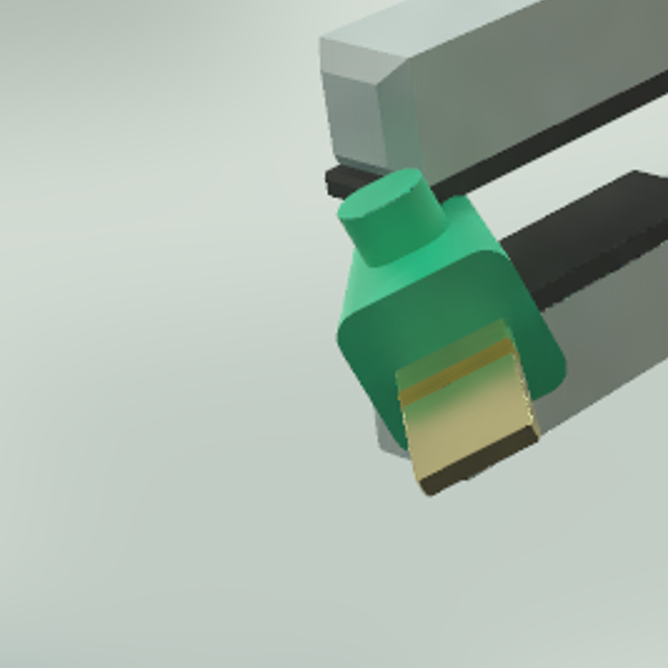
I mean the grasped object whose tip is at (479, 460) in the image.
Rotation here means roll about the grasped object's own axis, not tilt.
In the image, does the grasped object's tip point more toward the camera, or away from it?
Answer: toward
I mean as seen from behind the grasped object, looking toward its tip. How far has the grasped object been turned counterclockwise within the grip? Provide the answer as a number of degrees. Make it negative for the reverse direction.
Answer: -20
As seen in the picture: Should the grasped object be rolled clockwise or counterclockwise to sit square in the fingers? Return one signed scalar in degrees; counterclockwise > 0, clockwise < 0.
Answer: -20
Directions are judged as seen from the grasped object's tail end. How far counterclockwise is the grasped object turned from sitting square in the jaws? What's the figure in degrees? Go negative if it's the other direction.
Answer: -20
